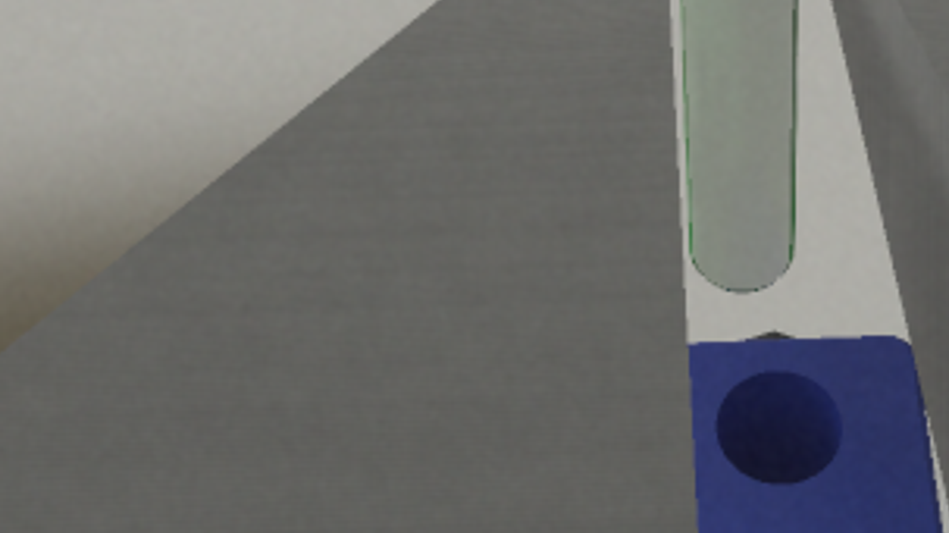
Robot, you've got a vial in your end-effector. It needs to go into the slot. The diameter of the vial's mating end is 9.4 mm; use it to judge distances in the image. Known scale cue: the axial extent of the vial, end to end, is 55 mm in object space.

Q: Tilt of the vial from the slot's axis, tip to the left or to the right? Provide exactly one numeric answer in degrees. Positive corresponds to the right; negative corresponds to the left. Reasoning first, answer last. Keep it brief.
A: Tip at [742, 252]
30 mm back along its center line: [739, 19]
If it were straight, that would be at [745, 18]
The difference has a component of 5.7 px to the left
At about 12.51 px/mm, that's 5.7 / 12.51 = 0.5 mm
Its tail end leans asin(0.5 / 30) = 1° that way, so its tip points to the right
=> 1
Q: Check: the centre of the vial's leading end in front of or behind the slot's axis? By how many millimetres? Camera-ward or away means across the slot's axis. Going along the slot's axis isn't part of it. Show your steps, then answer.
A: Tip at [742, 252], slot at [779, 426]
Gap along the axis ≈ 23.6 mm
Pushed straight in, it lands at [740, 405]
Its miss has a component of 19.8 px away from the viewer
Scale that way ≈ 9.28 px/mm
Offset = 19.8 / 9.28 = 2.1 mm
=> 2.1 mm behind
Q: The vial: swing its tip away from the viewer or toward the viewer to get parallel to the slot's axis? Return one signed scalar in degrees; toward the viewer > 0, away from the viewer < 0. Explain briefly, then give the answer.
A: Tip at [742, 252]
30 mm back along its center line: [739, 19]
If it were straight, that would be at [745, 18]
The difference has a component of 1.5 px toward the viewer
At about 9.17 px/mm, that's 1.5 / 9.17 = 0.2 mm
Its tail end leans asin(0.2 / 30) = 0° that way
=> 0
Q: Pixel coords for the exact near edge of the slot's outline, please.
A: [778, 484]
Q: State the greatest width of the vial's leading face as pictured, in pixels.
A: 95
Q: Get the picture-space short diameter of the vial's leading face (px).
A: 78
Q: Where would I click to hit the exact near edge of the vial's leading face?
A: [740, 292]
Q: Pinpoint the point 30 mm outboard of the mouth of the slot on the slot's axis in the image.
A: [786, 228]
